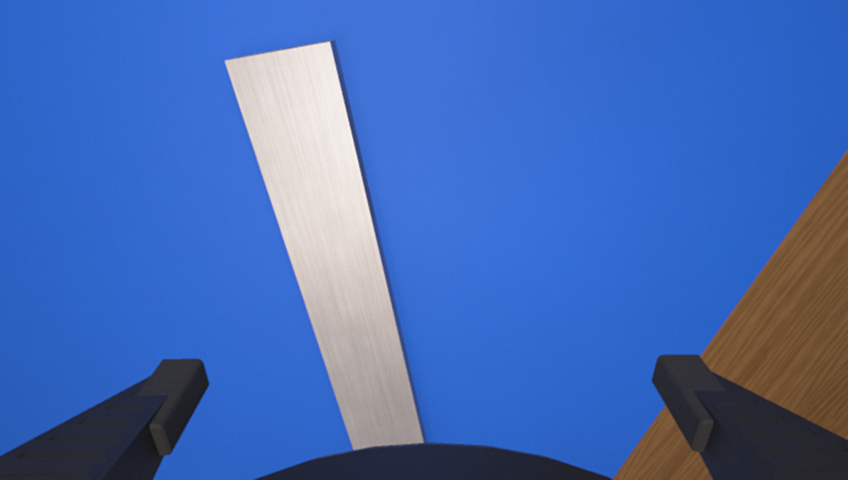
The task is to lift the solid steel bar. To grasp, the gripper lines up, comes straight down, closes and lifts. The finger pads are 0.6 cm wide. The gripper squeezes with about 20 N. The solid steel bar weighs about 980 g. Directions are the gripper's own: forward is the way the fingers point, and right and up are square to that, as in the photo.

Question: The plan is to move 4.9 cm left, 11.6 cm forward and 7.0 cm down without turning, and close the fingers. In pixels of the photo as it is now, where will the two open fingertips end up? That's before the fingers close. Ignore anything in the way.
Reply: [233, 319] and [433, 317]

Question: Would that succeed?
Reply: Yes.

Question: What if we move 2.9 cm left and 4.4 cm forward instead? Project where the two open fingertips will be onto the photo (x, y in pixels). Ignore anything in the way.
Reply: [172, 275] and [501, 271]

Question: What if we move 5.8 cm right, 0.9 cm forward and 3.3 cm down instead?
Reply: [453, 439] and [827, 436]
